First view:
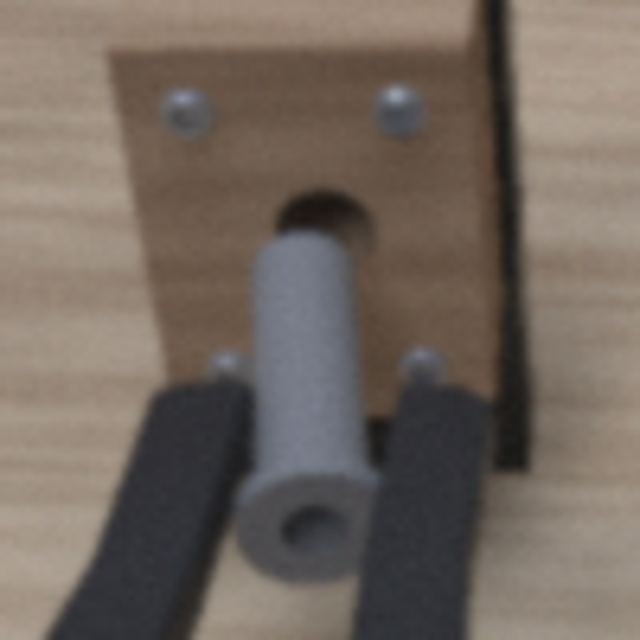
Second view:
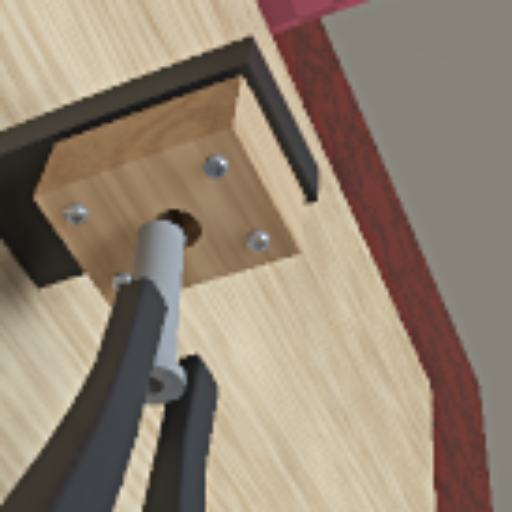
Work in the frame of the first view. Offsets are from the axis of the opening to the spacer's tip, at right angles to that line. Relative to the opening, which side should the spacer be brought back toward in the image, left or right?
Right
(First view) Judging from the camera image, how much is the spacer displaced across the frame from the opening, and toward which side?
1.2 mm toward the left
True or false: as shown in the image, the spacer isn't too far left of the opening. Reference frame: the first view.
False
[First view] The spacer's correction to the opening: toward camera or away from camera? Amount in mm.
Toward camera, 2.1 mm.
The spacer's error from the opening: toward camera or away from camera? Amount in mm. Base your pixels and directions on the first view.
Away from camera, 2.1 mm.
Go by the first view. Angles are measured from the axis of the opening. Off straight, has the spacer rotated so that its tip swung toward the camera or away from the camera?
Away from the camera
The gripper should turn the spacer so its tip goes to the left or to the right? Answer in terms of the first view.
So the tip goes to the right.
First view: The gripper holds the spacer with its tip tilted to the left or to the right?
The tip is tilted to the left.
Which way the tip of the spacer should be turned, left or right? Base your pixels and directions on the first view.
It should be turned to the right.
